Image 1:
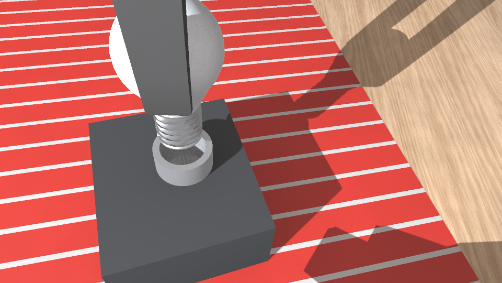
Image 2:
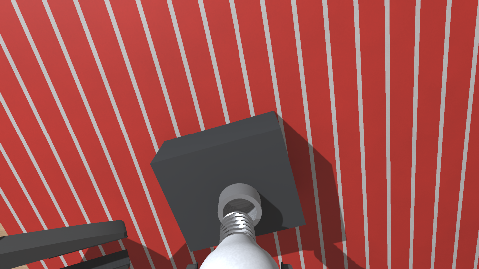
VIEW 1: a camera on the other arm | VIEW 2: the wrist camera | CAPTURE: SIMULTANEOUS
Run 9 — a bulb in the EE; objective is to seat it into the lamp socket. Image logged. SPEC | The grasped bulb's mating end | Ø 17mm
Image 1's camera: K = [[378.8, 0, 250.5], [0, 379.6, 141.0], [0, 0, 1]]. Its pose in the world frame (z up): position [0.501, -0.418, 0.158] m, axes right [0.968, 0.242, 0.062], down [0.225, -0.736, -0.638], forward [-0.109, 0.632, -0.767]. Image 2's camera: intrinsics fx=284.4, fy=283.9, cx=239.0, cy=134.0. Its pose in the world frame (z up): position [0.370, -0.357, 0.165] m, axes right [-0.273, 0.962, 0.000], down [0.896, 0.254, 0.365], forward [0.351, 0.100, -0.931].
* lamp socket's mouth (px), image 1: (182, 146)
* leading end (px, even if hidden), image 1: (180, 133)
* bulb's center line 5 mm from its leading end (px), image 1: (179, 124)
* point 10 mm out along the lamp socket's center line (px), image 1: (180, 129)
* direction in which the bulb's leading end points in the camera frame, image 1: [-0.04, 0.66, 0.75]
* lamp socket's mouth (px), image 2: (239, 213)
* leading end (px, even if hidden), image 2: (237, 224)
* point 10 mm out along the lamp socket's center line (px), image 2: (239, 225)
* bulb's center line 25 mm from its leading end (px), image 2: (238, 263)
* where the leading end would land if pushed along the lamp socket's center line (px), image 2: (237, 213)
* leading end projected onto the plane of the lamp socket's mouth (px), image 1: (182, 149)
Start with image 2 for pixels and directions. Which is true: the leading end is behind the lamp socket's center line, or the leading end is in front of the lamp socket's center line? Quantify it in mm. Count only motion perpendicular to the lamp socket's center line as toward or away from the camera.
0 mm
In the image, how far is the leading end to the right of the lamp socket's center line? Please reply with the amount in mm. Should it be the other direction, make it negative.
-1
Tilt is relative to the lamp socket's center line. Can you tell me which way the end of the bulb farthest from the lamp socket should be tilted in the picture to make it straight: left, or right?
Left
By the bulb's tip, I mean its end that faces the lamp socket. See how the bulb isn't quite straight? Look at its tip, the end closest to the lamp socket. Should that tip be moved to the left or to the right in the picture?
Right
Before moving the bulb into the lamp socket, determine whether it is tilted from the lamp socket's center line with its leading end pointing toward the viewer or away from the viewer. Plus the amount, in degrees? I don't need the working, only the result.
away, 1.0°
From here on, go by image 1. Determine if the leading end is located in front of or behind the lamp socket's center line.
in front
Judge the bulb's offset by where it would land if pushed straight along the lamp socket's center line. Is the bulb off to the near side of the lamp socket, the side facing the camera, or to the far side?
near
